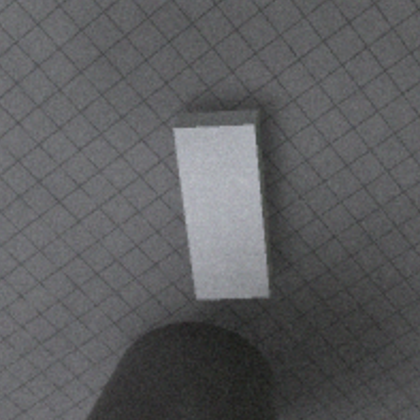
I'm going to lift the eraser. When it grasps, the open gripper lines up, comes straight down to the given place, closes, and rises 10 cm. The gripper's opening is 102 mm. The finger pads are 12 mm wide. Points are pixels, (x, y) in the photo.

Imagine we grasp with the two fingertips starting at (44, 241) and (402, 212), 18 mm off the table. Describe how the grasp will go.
The fingers miss it, and close on air.
